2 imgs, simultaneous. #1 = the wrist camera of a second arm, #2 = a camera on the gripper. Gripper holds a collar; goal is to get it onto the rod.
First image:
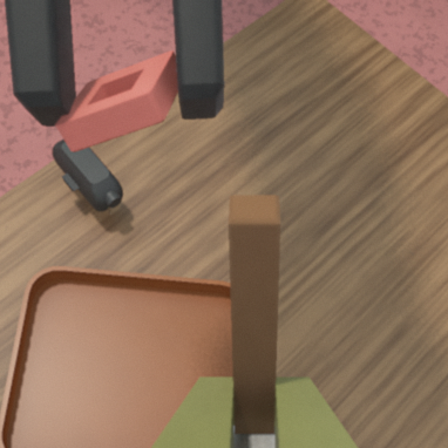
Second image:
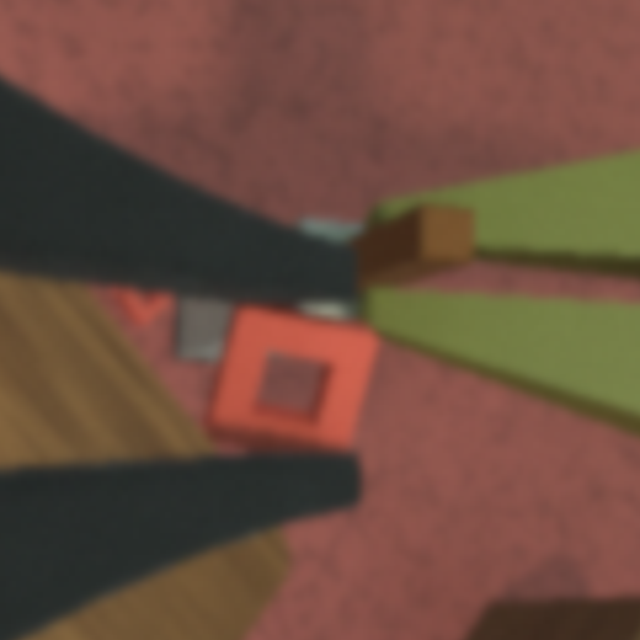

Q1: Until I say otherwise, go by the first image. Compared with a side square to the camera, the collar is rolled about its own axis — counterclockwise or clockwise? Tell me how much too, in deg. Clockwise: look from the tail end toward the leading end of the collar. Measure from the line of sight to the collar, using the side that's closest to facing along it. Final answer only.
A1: clockwise, 26°

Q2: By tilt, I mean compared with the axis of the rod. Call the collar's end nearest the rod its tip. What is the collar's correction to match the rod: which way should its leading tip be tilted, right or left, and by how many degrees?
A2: Left, 22 degrees

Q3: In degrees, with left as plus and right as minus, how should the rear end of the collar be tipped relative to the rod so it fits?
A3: -22°
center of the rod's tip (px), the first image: (254, 206)
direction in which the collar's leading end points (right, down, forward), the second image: [-0.24, -0.36, 0.90]
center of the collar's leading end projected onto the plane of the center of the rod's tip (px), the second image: (278, 376)
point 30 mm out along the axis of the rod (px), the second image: (556, 191)
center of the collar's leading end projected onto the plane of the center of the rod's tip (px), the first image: (133, 136)
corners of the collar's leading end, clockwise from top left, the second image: (235, 294), (371, 323), (334, 451), (201, 426)

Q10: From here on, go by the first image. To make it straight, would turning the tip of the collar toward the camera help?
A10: No

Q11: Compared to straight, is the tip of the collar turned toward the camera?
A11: Yes
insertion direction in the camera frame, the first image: [0.00, 0.77, 0.63]
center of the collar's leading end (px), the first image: (130, 114)

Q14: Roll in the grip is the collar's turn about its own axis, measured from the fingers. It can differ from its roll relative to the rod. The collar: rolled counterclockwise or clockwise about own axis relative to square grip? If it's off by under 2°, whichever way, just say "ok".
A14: clockwise
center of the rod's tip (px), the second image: (449, 232)

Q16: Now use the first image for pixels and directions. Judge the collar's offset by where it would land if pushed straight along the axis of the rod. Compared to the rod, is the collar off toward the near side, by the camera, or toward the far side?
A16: Toward the far side, 21 mm.

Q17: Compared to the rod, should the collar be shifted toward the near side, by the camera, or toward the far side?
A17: Toward the near side, 21 mm.
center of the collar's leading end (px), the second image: (286, 375)

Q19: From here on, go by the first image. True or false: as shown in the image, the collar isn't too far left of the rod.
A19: False

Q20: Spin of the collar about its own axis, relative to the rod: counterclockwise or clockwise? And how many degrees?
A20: clockwise, 7°

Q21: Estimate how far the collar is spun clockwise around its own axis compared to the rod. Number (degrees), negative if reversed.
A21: 7

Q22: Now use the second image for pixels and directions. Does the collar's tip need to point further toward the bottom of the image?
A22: Yes
